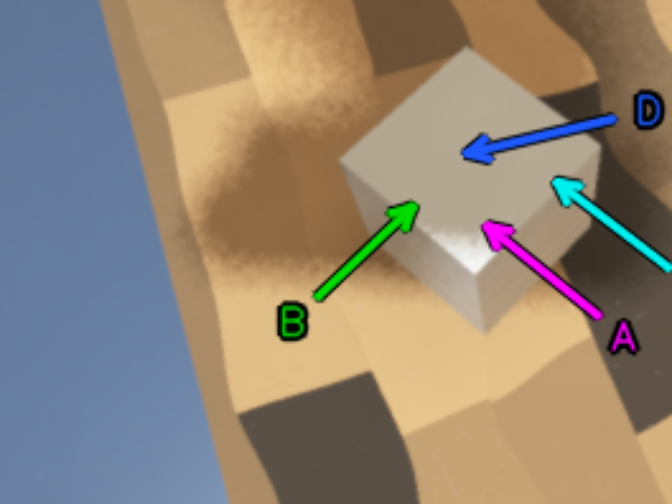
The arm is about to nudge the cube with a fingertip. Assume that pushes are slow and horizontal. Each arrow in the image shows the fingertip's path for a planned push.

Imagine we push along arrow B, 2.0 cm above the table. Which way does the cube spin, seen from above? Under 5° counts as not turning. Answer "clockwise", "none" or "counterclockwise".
clockwise
